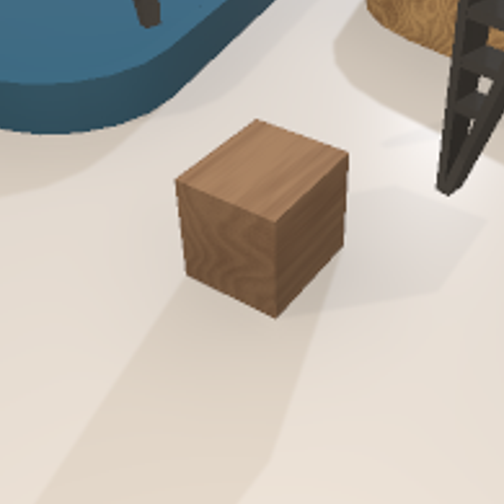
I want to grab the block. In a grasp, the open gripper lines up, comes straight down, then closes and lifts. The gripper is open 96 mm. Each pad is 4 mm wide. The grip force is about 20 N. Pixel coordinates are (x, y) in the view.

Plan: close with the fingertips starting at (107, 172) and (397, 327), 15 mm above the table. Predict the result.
It's held firmly, and lifts cleanly.
